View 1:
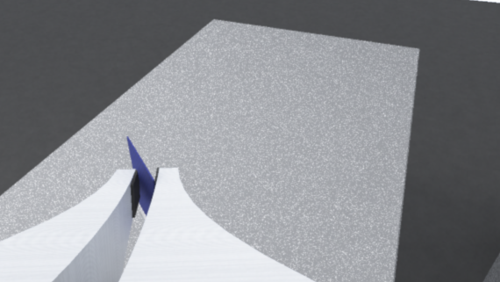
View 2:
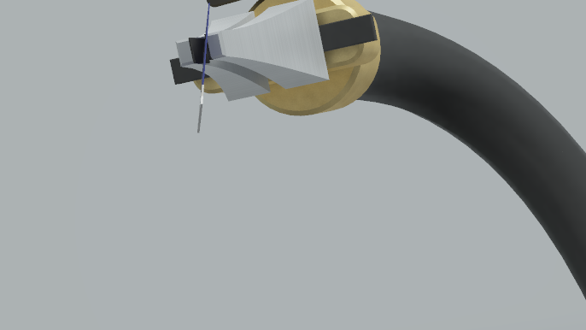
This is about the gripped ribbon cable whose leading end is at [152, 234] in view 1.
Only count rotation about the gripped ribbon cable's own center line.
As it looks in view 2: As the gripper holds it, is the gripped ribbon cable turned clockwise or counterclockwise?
clockwise
